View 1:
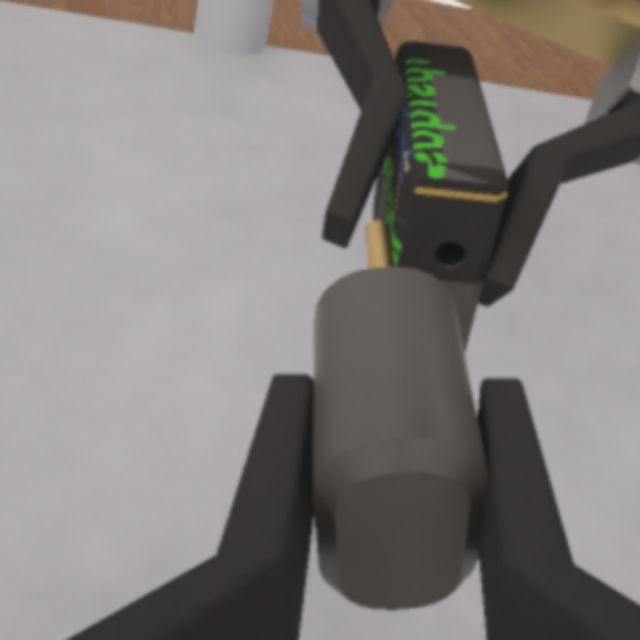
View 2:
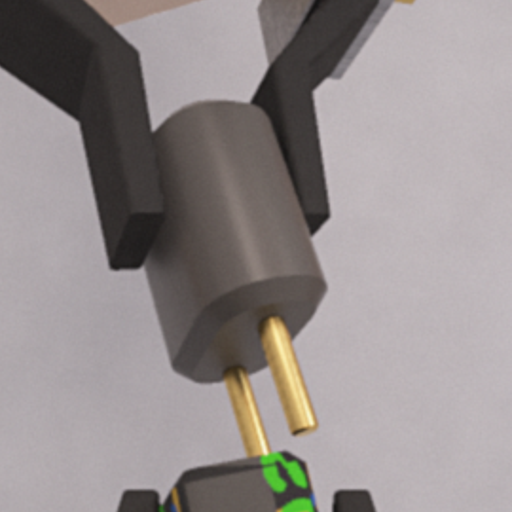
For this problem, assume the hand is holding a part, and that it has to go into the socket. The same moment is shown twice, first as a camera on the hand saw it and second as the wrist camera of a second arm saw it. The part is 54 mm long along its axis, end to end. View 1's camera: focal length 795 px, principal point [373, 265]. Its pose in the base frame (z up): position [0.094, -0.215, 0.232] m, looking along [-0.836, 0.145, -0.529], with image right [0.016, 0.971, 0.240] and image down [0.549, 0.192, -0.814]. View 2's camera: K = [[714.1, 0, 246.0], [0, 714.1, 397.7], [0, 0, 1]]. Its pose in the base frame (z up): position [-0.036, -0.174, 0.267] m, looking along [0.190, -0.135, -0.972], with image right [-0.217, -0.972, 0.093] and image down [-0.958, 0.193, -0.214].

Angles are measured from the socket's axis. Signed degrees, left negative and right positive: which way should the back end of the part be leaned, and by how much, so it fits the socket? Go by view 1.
-2°
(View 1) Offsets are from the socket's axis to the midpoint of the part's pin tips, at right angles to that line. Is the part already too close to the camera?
Yes
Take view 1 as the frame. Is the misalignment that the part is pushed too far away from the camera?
No
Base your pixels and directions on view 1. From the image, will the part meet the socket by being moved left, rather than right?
No
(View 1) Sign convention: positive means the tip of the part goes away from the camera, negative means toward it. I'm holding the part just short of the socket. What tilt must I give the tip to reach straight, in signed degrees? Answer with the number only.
4
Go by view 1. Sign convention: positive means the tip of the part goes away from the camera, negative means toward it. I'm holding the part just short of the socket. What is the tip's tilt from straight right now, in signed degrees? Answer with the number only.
-4
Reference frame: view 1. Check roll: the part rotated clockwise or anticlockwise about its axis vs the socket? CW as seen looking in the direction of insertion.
anticlockwise
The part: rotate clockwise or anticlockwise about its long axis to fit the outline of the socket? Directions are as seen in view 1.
clockwise
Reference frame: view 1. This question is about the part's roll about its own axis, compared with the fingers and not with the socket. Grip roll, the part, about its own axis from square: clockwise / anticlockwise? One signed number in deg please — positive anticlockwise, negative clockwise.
0
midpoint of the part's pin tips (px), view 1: [377, 271]
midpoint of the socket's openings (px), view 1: [441, 296]
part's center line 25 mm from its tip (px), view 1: [386, 374]
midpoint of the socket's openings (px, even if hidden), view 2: [201, 491]
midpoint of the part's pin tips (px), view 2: [283, 452]
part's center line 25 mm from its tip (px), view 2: [238, 310]
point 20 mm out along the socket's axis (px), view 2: [176, 373]
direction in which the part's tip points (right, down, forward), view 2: [0.28, 0.92, -0.27]
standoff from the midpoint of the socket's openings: 3 mm
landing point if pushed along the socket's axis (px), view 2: [287, 469]
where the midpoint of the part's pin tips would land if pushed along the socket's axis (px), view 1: [377, 262]
